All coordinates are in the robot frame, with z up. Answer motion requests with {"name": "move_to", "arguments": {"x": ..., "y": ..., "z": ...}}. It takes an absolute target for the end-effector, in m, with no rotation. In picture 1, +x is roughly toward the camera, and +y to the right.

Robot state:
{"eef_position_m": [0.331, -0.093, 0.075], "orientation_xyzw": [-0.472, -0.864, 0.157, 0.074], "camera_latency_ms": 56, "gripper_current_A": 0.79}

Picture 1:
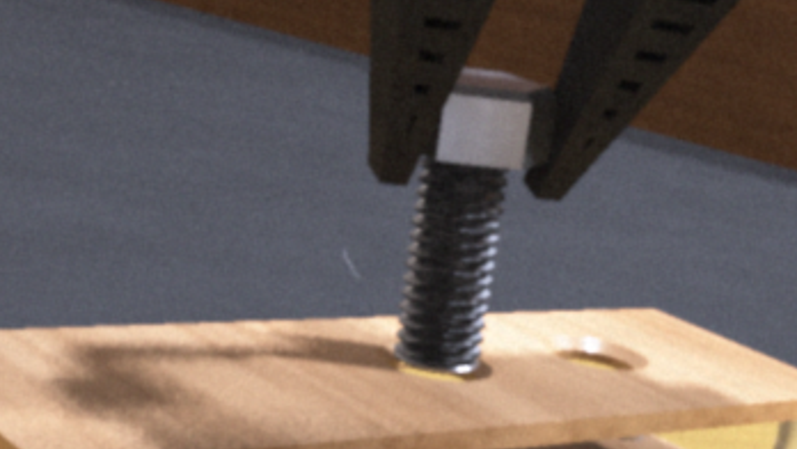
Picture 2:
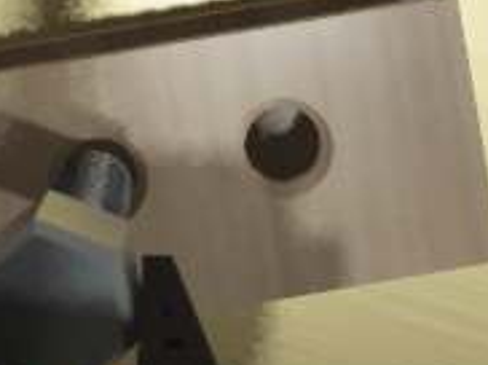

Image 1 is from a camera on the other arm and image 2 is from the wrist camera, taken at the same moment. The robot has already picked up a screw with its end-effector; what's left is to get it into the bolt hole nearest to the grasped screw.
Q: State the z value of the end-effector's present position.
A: 0.075

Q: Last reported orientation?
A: [-0.472, -0.864, 0.157, 0.074]

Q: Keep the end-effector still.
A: {"name": "move_to", "arguments": {"x": 0.331, "y": -0.093, "z": 0.075}}

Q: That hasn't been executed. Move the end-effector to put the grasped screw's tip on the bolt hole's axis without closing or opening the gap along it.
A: {"name": "move_to", "arguments": {"x": 0.330, "y": -0.093, "z": 0.075}}
